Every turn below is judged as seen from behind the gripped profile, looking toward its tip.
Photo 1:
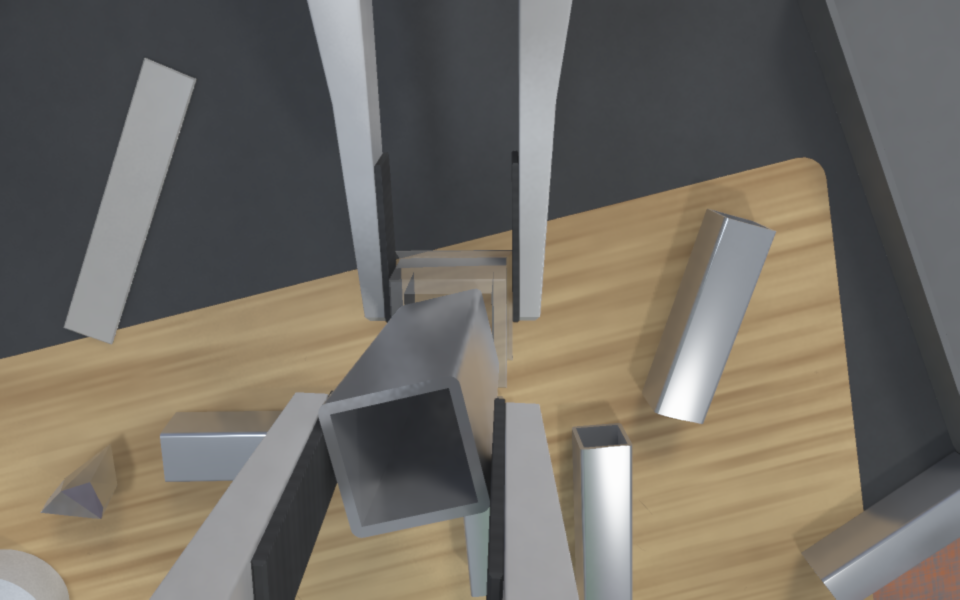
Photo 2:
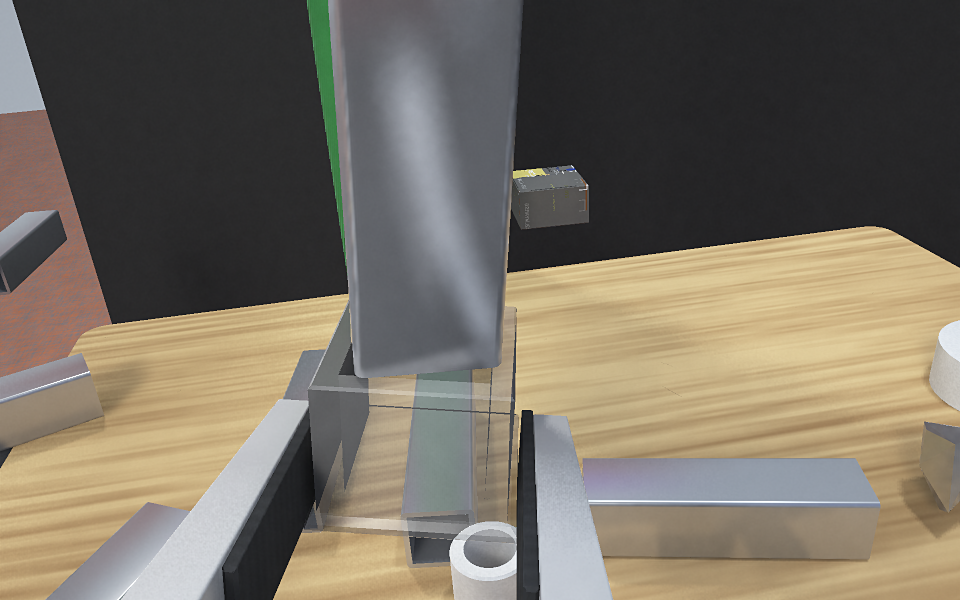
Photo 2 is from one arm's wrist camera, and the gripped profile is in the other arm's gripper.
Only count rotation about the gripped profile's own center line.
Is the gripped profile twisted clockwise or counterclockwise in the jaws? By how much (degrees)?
counterclockwise, 16°
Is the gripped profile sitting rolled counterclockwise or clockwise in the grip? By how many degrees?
counterclockwise, 16°
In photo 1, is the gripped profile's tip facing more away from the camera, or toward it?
away
